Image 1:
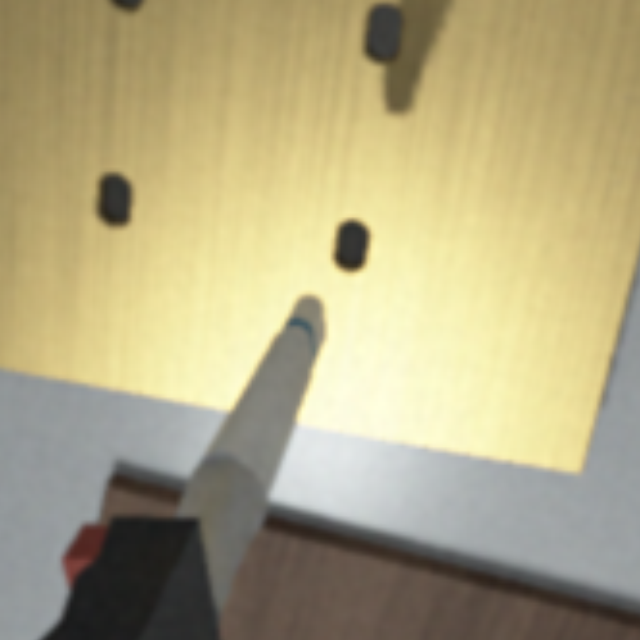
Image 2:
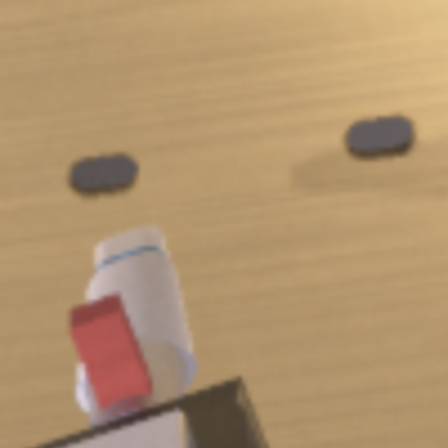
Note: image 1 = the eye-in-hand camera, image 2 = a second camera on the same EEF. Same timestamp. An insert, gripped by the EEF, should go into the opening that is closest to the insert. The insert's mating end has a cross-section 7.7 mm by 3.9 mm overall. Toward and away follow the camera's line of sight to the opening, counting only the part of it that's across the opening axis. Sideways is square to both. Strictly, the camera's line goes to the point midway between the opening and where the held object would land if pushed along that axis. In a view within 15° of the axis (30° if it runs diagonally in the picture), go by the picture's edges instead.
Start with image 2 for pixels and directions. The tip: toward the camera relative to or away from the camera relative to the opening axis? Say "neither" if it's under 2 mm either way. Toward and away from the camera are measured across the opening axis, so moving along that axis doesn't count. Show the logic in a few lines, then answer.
Image 2: tip at [130, 247], opening at [104, 176]
Image 1: tip at [312, 318], opening at [351, 246]
Let g be the gap along the axis, d the offset away from image 2's camera, and s the offset to the right in image 2
s ≈ 2.6 mm
In image 2 it looks 7.7 mm out along the axis: 0.33 g + 0.95 d - 0.01 s = 7.7
In image 1 it looks 10.2 mm out along the axis: 0.49 g - 0.11 d - 0.87 s = 10.2
Solving: g = 25.3 mm, d = -0.7 mm
Answer: neither
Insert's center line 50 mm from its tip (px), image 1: [173, 612]
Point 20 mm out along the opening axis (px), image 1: [321, 315]
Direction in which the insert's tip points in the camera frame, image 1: [0.03, -0.41, 0.91]
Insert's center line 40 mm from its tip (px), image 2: [137, 404]
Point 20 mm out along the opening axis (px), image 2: [106, 236]
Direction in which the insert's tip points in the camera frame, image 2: [0.00, -0.22, 0.98]
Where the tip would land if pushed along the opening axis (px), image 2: [126, 170]
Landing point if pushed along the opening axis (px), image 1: [351, 230]
